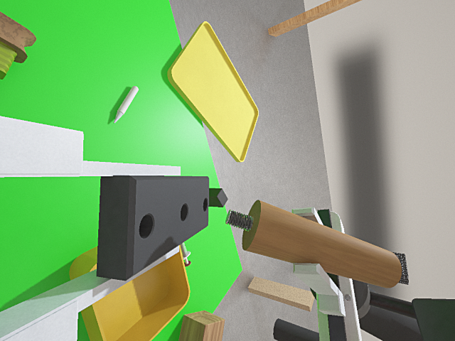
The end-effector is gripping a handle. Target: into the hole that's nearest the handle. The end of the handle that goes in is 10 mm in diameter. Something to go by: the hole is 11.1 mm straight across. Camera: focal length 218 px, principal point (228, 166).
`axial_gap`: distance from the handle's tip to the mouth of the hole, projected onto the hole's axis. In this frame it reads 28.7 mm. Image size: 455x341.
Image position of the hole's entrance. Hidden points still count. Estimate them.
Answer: (184, 212)
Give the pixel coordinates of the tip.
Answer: (227, 216)
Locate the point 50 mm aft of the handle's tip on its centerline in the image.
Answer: (299, 240)
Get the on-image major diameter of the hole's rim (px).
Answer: 17 px
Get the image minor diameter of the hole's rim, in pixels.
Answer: 7 px
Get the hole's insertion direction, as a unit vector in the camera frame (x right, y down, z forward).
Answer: [-0.97, -0.01, 0.24]
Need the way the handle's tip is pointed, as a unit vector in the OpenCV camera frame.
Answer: [-0.94, -0.33, -0.08]
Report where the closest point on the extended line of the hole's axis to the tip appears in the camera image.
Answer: (227, 215)
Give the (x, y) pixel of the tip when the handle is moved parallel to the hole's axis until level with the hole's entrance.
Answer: (185, 213)
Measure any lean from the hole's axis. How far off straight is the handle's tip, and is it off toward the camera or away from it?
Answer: 22°, toward the camera
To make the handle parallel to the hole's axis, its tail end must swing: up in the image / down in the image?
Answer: Up
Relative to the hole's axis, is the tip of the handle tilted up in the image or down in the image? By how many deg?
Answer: Up, 14 degrees
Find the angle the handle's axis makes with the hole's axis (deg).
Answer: 26 degrees
